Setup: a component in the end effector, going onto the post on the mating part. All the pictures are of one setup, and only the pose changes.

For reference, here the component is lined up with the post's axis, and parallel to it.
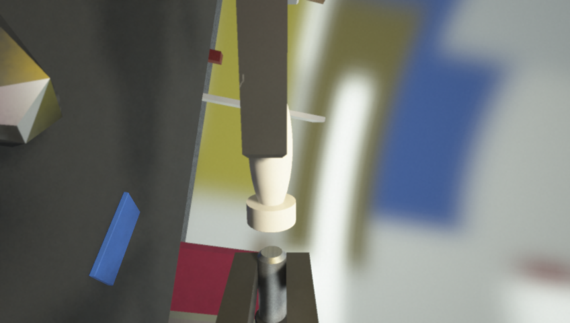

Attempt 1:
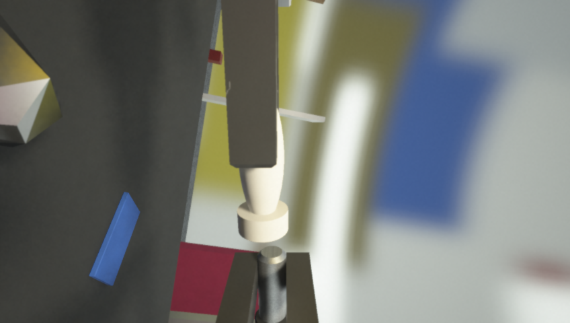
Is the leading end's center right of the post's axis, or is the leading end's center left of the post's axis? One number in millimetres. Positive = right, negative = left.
-3.9
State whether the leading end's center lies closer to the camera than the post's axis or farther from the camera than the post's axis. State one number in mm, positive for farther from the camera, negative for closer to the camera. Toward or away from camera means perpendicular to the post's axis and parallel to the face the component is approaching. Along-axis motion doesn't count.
-3.4
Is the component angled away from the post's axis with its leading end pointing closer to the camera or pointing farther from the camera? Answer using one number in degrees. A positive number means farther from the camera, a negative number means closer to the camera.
3
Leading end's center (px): (263, 228)
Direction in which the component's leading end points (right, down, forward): [0.00, 0.95, 0.31]

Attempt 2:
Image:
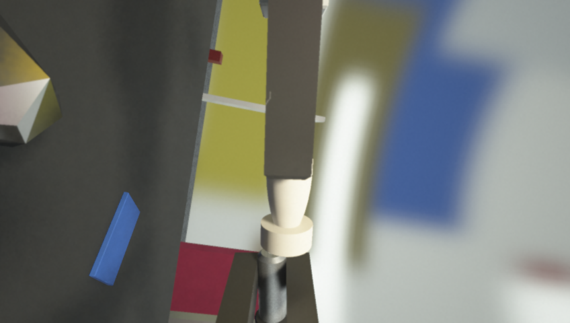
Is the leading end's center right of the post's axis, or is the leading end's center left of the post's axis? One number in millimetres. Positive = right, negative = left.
6.8
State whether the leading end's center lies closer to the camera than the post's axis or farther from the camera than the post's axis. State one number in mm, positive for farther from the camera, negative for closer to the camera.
-9.4
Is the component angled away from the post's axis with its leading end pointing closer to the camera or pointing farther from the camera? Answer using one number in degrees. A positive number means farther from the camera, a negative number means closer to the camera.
-2
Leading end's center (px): (285, 243)
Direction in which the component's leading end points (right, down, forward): [-0.04, 0.97, 0.23]

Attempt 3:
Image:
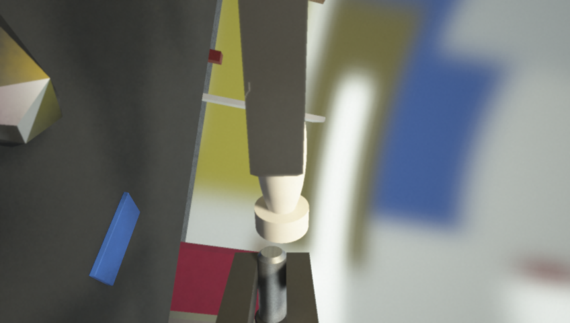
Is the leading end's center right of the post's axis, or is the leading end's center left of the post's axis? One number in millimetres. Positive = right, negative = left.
4.8
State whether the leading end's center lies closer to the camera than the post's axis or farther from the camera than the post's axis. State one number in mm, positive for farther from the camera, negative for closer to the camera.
-10.6
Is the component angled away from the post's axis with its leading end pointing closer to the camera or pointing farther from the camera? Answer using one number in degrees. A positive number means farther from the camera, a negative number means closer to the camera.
12
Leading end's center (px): (281, 225)
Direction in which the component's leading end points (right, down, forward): [0.01, 0.89, 0.46]

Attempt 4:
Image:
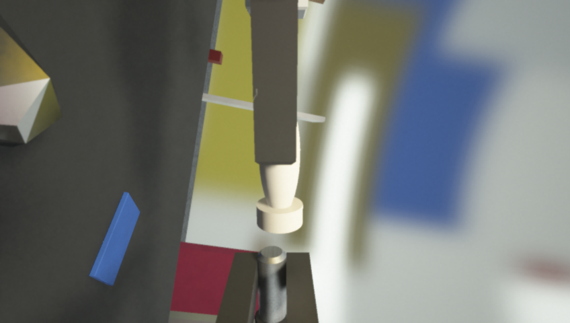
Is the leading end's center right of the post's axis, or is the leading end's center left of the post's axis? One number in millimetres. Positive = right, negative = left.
4.1
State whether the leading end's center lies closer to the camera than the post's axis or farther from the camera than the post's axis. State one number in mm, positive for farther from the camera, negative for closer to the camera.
7.7
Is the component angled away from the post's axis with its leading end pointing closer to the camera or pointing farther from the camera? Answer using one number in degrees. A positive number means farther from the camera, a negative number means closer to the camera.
0
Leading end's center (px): (279, 222)
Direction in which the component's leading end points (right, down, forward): [0.00, 0.96, 0.26]

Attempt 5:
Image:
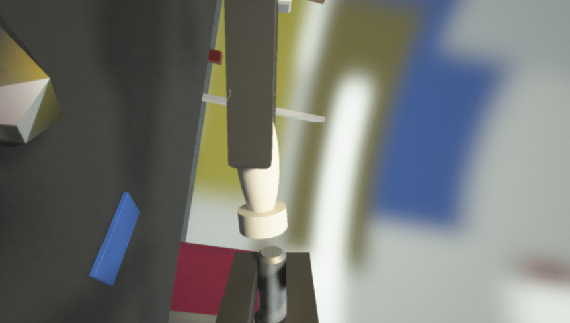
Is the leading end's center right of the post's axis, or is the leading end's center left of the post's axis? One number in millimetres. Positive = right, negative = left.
-3.9
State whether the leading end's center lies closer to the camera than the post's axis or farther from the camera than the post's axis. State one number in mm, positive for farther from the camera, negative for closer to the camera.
0.6
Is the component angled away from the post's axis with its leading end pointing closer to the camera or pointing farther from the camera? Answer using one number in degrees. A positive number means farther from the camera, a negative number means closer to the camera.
-4
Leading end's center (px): (263, 228)
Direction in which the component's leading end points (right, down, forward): [0.07, 0.98, 0.19]

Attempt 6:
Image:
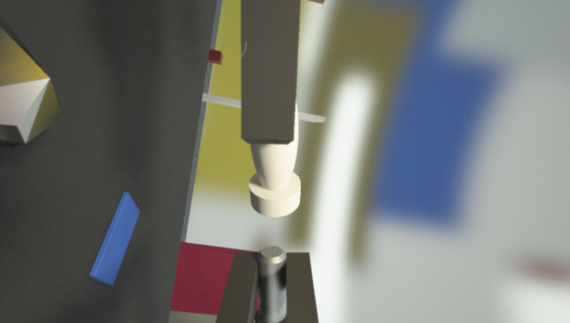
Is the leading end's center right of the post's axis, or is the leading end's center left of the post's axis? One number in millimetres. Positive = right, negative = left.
2.0
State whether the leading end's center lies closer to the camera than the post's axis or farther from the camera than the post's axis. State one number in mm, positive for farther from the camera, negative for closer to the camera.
0.8
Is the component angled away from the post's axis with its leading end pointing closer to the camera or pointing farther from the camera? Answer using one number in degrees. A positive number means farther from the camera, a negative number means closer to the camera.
19
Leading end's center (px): (275, 199)
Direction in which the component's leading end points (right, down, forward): [0.00, 0.83, 0.56]
